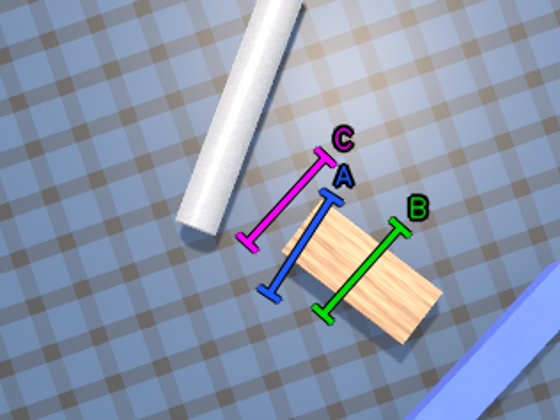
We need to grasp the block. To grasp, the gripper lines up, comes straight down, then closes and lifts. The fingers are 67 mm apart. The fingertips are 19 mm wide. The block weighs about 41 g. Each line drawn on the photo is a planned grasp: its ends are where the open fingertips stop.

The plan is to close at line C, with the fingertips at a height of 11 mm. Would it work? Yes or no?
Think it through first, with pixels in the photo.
Open fingertips: (247, 242) and (325, 157)
Way in: clear.
Between the pads: nothing. They close 7 mm to the side of it.
Answer: No
